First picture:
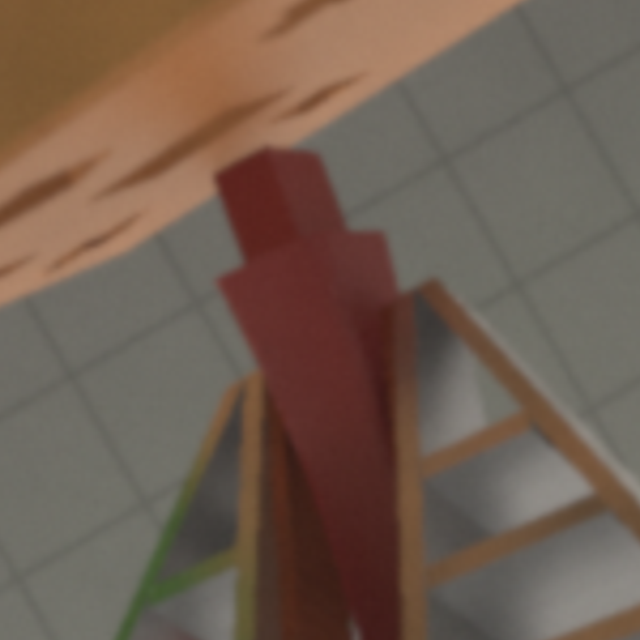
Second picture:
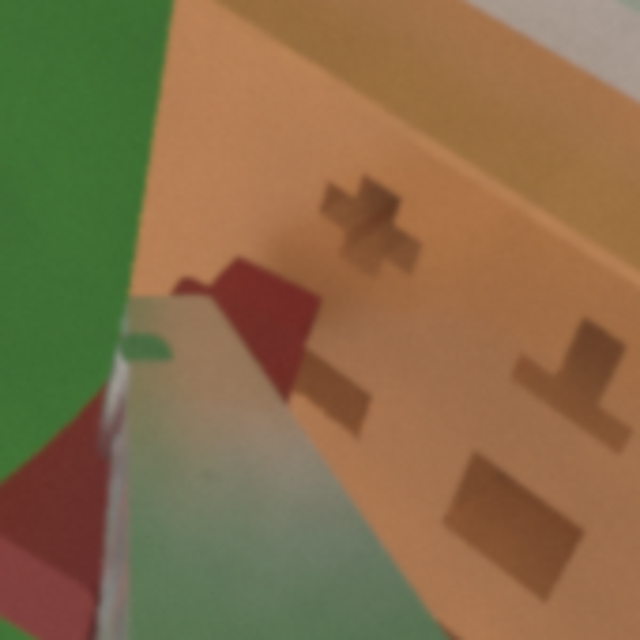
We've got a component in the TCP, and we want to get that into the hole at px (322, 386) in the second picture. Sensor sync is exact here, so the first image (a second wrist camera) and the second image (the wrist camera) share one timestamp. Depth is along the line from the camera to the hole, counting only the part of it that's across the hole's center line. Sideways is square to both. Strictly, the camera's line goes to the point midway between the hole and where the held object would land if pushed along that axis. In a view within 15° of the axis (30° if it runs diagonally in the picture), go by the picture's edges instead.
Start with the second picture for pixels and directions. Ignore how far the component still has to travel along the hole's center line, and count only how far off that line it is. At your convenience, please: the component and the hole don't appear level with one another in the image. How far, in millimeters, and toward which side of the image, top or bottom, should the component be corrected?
Toward the bottom, 8 mm
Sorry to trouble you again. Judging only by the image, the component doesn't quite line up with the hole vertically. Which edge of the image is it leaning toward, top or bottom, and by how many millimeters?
Top, 8 mm
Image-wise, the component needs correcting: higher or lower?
Lower
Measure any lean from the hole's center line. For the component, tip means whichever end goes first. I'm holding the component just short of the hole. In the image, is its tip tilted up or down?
Up
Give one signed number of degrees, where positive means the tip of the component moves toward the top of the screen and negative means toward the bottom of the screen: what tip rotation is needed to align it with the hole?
-9
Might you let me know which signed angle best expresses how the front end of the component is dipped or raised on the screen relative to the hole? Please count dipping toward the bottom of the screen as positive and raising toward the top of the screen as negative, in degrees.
-9°
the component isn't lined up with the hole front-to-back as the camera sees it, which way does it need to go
back, away from the camera
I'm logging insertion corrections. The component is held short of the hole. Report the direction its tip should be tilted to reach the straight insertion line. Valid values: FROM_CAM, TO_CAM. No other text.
TO_CAM
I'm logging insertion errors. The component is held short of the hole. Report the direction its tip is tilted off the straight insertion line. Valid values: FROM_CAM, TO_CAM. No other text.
FROM_CAM
